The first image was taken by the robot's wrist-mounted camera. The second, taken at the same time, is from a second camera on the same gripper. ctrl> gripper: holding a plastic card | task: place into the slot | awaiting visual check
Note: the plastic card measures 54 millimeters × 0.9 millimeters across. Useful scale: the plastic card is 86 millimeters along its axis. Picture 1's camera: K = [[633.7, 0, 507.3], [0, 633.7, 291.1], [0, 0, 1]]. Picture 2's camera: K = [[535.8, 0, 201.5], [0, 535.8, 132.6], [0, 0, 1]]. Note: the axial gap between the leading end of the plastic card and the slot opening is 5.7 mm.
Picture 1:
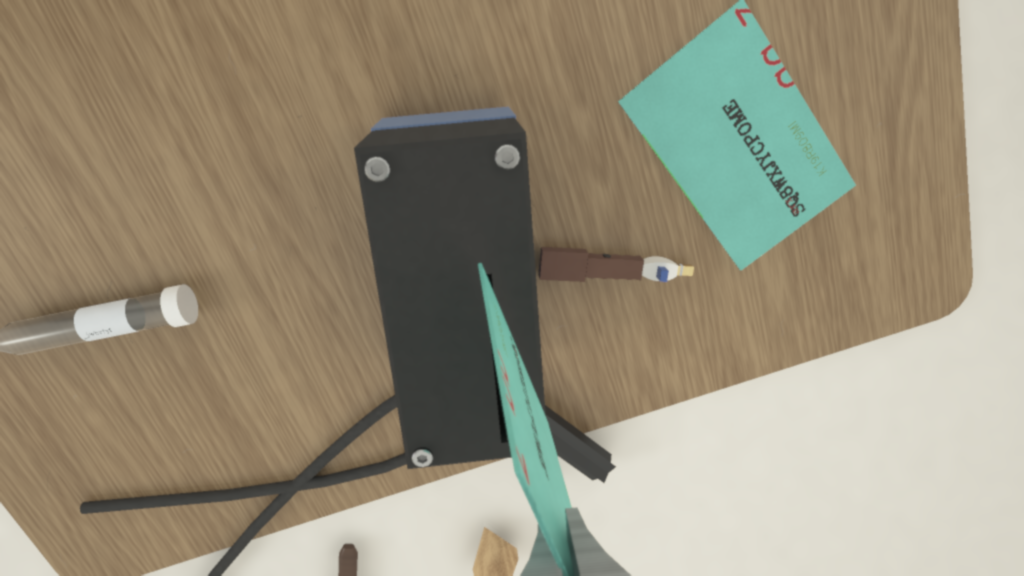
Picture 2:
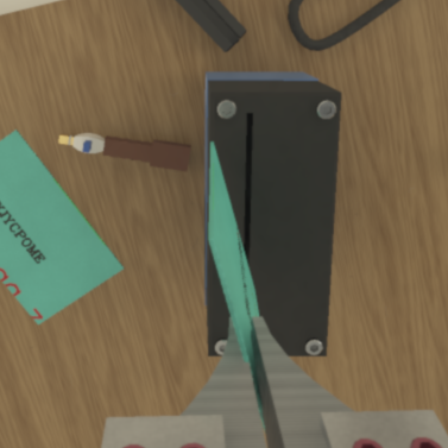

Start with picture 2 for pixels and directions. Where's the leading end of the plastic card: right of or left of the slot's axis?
left

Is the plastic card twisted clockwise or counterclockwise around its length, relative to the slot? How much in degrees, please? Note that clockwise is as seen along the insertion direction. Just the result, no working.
16° counterclockwise

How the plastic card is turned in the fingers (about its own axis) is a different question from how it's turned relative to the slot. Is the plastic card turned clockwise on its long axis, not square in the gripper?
no

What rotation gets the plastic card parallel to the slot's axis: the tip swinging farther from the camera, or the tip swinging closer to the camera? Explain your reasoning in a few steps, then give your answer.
If it were straight, the plastic card would be seen about 21° from end-on
It's seen about 19° from end-on
Its rear end leans 21 - 19 = 2° closer to the camera, so its tip points farther from the camera
Final answer: closer

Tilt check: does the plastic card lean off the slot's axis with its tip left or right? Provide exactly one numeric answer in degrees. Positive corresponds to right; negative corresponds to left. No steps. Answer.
1

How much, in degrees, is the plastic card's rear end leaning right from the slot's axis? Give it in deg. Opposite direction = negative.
-1

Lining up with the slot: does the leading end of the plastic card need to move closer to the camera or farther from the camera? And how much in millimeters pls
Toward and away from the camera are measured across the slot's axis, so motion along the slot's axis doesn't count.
5.7 mm closer

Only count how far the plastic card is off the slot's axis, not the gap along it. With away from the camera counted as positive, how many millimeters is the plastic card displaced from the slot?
5.7 mm

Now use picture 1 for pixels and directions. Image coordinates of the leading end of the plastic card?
[514, 347]

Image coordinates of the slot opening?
[496, 362]

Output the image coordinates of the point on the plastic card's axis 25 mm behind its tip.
[526, 394]

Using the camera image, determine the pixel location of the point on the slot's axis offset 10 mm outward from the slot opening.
[498, 379]

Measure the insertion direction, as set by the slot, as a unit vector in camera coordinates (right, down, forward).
[-0.07, -0.36, 0.93]

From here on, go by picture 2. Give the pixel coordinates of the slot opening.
[248, 191]

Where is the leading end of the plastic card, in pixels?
[233, 217]

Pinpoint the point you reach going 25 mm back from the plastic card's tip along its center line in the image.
[236, 245]

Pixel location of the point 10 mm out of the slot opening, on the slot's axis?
[251, 201]

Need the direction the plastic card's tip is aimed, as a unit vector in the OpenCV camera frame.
[0.02, -0.18, 0.98]

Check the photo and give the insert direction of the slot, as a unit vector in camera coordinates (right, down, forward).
[-0.01, -0.20, 0.98]

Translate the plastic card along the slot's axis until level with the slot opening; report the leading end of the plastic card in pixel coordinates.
[232, 211]

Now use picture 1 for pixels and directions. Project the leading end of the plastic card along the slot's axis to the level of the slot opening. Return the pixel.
[513, 338]

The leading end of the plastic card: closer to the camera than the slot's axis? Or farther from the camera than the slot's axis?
closer

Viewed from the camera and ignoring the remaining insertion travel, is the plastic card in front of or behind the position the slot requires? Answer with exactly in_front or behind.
in_front
